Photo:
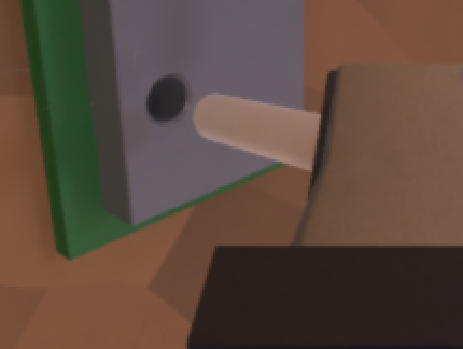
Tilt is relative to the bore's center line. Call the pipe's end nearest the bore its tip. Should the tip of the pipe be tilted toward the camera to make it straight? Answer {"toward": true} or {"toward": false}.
{"toward": true}
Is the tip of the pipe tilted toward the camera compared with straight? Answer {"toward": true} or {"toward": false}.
{"toward": false}
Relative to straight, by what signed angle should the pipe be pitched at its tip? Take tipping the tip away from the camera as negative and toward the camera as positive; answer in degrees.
+17°
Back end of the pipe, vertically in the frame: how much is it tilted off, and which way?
4°, up
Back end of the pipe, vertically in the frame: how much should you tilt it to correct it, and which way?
4°, down
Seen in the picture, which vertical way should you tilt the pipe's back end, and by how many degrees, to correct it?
Down, 4°
